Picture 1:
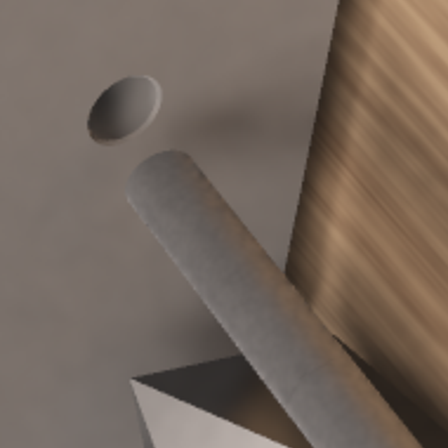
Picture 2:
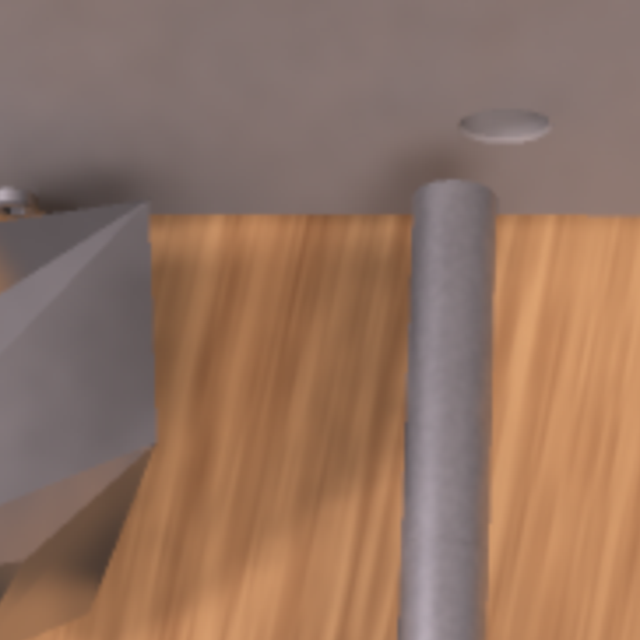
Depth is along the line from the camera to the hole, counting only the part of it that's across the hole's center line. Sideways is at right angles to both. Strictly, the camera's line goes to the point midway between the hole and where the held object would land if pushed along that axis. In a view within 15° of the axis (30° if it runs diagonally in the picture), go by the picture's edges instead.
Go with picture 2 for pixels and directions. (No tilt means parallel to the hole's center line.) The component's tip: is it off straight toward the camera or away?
Away, by 8°.
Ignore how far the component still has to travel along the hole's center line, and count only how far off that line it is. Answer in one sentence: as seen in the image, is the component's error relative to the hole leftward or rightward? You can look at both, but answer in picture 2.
Its error is leftward.
